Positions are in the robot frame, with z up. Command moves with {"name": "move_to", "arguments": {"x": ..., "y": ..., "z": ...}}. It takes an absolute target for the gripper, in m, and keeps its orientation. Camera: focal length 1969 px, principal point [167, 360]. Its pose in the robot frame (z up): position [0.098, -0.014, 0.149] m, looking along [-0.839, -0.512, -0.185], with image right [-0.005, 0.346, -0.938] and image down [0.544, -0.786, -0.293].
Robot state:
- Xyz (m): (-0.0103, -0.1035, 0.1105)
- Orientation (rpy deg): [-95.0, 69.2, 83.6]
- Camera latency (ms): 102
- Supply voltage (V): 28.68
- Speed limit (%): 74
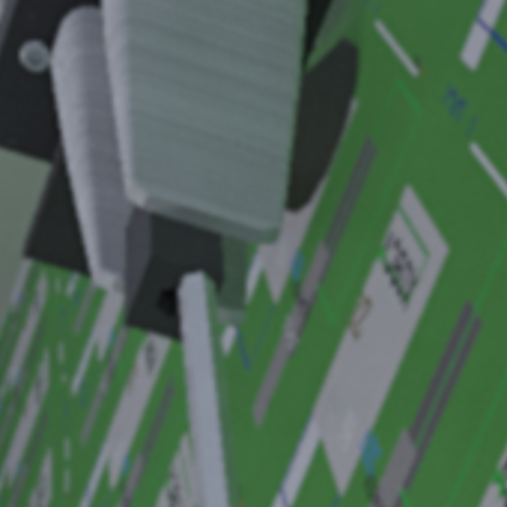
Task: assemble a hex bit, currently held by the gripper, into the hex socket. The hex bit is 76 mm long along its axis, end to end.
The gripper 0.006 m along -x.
{"name": "move_to", "arguments": {"x": -0.0163, "y": -0.1035, "z": 0.1105}}
